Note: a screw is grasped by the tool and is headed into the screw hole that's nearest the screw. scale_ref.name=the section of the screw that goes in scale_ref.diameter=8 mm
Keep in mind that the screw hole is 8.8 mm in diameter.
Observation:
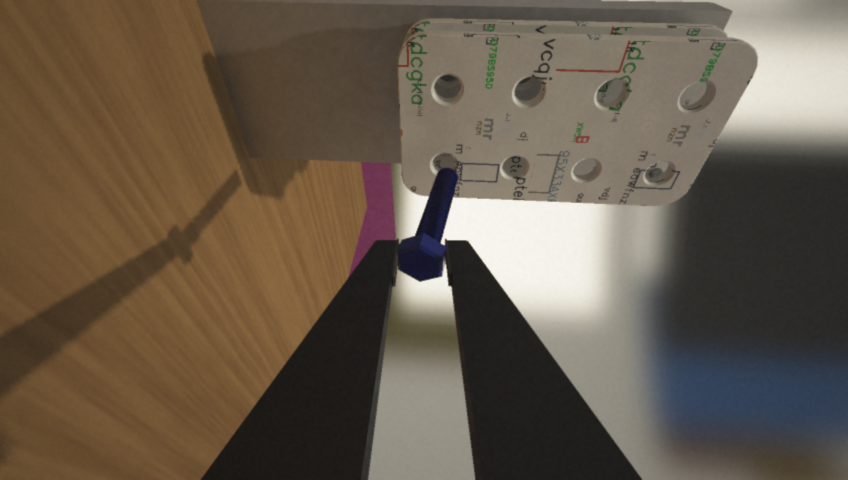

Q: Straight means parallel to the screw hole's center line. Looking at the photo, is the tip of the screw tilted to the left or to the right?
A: To the right.
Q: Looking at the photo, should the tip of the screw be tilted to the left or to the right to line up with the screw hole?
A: To the left.
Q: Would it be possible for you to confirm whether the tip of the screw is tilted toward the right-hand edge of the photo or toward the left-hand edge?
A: It is tilted toward the right-hand edge.
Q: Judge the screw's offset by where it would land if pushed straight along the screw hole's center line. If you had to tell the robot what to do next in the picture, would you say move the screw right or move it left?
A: I'd say move it left.
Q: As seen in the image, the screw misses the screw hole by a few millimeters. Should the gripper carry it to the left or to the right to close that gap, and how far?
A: To the left, 1.4 mm
